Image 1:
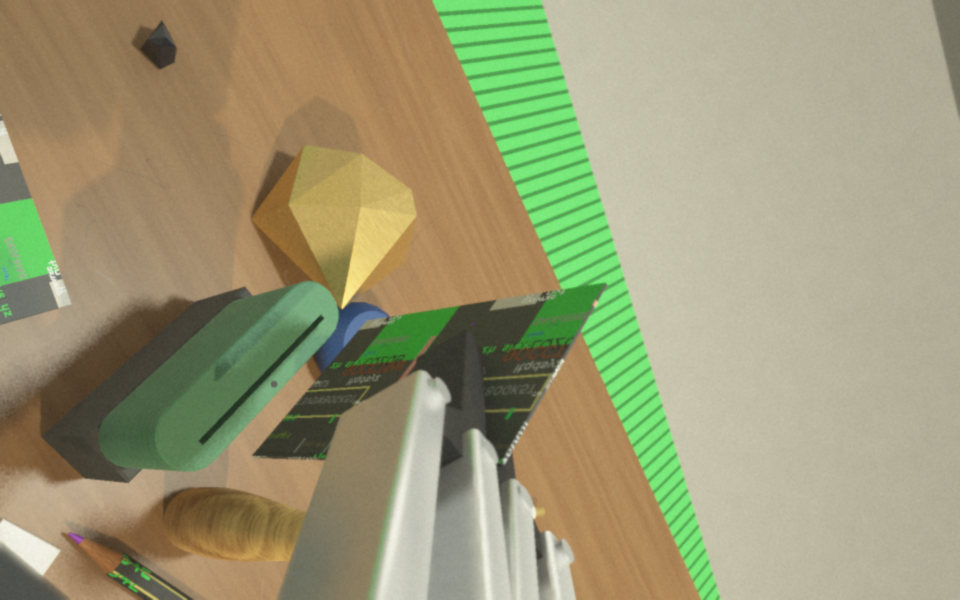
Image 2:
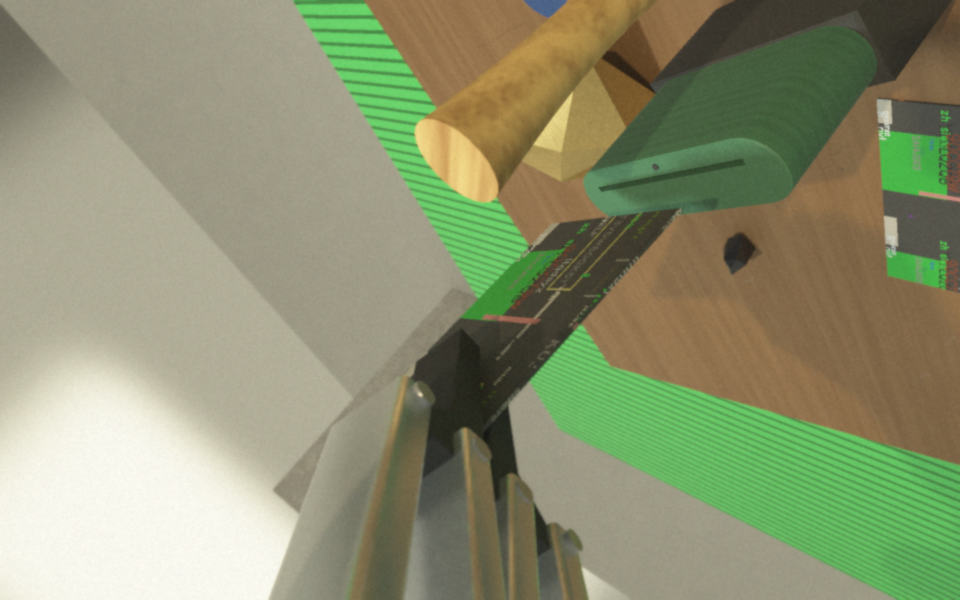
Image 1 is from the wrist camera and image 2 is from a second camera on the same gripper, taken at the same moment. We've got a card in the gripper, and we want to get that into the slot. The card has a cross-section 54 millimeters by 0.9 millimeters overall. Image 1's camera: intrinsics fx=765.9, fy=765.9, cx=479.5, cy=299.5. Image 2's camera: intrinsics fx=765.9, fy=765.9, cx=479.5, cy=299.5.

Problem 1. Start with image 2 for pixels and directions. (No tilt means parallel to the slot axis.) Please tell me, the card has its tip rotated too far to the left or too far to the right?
Too far to the right.
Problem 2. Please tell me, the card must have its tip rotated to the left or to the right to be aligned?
To the left.
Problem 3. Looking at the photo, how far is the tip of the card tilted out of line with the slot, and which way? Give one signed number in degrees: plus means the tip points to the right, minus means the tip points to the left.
3°
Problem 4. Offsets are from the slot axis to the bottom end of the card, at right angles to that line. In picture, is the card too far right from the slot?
No
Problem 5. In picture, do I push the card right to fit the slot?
Yes
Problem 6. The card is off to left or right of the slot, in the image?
Left
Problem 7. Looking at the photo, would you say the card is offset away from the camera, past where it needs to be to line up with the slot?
No
